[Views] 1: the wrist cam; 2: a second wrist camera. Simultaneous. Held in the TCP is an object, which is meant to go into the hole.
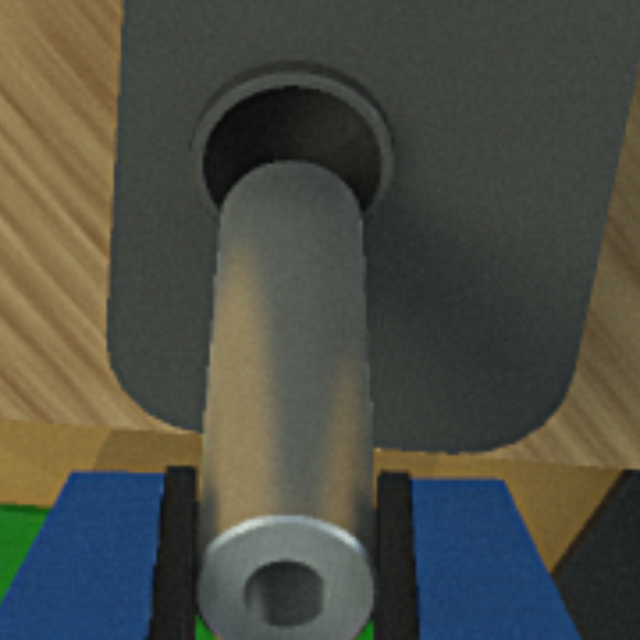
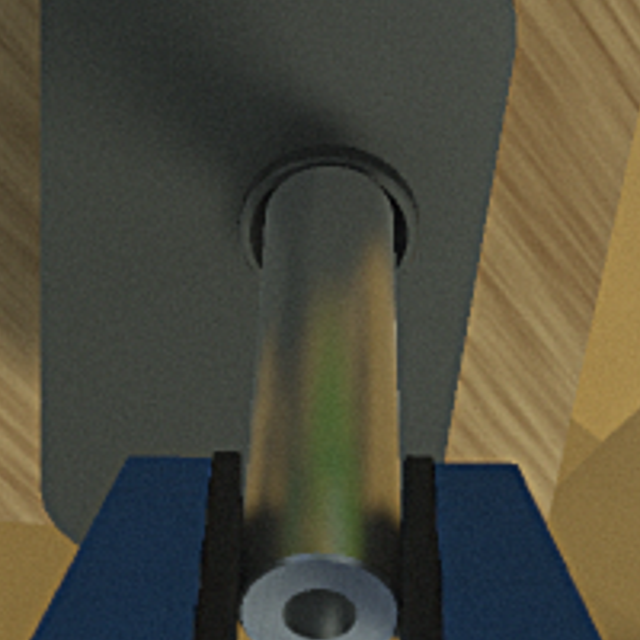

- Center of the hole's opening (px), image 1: (292, 166)
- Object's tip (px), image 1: (291, 224)
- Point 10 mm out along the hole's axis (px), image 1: (291, 218)
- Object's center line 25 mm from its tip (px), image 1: (289, 360)
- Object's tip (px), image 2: (329, 219)
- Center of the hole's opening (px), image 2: (328, 236)
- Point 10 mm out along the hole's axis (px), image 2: (327, 288)
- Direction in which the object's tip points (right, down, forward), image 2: [0.00, -0.62, 0.79]
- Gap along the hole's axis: 3.5 mm
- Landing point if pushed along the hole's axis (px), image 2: (329, 202)
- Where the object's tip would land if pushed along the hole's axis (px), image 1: (291, 206)

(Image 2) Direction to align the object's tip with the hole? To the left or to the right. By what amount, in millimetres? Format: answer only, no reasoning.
0.0 mm

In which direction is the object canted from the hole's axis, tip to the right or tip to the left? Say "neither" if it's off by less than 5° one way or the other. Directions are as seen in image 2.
neither

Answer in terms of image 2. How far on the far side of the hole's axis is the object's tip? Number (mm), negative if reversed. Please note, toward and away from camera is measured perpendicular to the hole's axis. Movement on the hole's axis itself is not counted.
-4.5

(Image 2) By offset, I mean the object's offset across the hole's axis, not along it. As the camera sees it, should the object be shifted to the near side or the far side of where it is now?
the far side

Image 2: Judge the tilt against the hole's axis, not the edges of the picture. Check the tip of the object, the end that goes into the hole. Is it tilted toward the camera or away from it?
Toward the camera

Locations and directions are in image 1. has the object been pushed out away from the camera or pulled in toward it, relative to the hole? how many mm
pushed out away from the camera, 4.5 mm

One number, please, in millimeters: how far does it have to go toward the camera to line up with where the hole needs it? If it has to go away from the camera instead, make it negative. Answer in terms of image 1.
+4.5 mm
